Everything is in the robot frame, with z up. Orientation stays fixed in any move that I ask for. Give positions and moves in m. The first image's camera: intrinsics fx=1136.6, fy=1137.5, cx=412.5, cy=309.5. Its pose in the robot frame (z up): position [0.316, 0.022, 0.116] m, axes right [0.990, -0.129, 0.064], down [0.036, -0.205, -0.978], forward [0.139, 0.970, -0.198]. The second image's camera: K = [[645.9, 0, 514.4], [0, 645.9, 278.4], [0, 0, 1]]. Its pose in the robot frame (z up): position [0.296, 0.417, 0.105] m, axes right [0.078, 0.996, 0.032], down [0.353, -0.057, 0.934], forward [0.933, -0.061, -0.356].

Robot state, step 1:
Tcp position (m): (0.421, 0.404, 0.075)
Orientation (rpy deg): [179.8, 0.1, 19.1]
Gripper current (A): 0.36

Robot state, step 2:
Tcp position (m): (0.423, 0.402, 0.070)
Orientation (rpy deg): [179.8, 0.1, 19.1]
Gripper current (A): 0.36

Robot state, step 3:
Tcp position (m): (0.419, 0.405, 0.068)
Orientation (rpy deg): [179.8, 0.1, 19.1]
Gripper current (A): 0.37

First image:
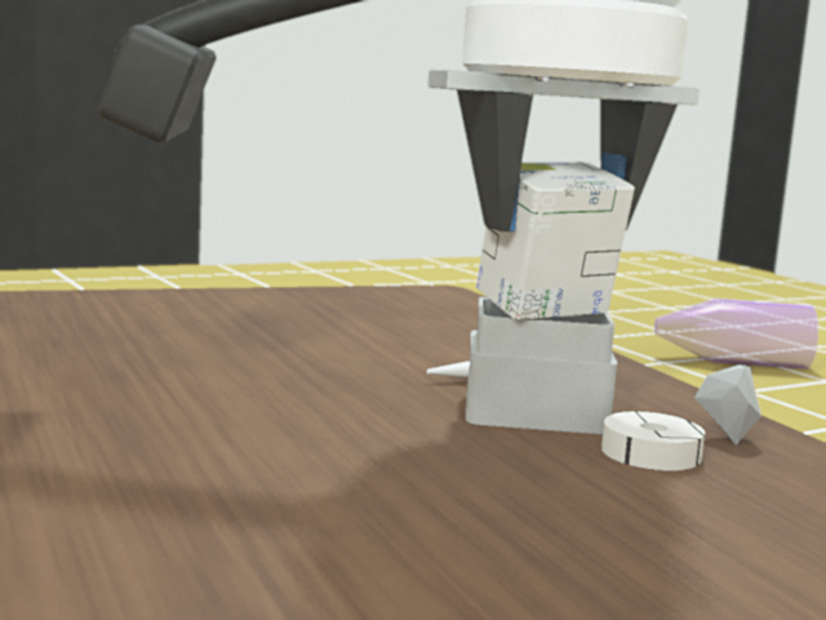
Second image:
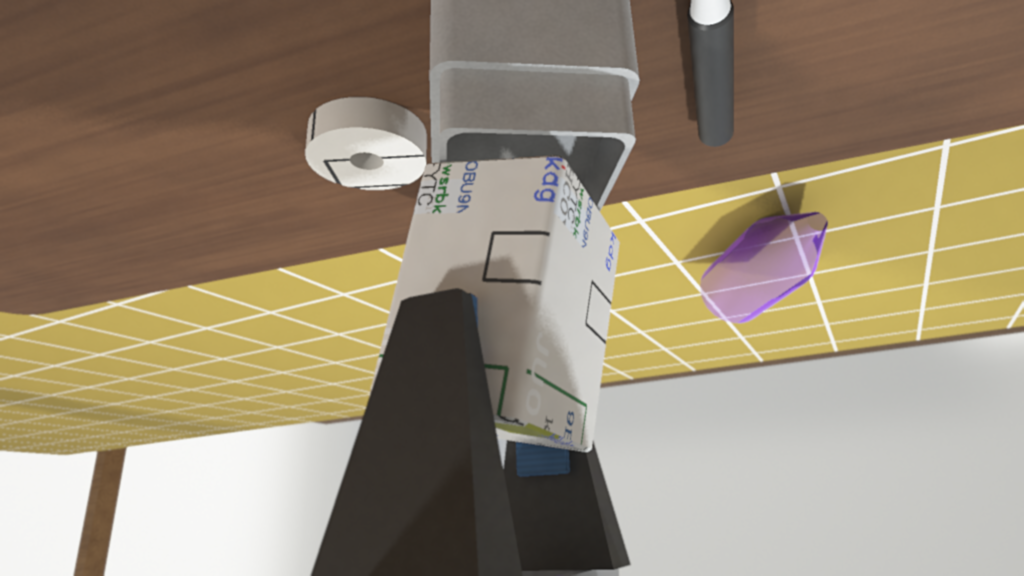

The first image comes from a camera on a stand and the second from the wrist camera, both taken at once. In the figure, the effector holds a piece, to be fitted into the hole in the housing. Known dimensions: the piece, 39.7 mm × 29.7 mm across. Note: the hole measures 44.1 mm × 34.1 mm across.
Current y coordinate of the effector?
0.405 m
